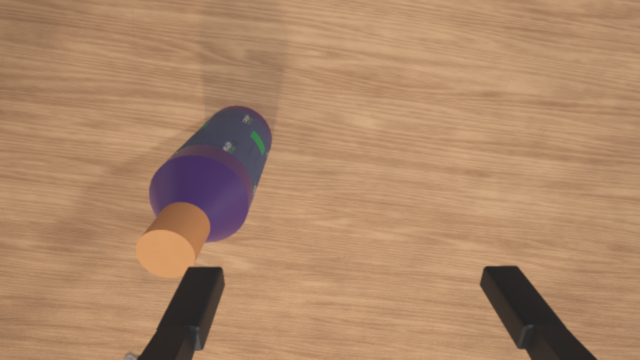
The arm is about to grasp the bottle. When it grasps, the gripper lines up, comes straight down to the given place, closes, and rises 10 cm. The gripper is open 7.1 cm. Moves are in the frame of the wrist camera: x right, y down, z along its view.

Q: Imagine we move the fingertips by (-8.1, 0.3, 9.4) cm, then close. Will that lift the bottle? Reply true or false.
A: true

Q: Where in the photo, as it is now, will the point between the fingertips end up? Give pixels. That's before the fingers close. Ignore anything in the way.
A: (185, 234)

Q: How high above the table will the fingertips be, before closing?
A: 16.1 cm

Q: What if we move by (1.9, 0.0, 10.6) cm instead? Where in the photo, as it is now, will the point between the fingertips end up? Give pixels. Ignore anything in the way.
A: (368, 226)

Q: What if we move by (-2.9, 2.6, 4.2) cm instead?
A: (268, 312)

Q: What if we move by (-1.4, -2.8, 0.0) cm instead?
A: (302, 173)

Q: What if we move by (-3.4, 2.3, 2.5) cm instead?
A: (249, 322)

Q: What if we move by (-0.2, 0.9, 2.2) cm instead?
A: (340, 285)

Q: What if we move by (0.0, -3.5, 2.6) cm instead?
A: (346, 156)
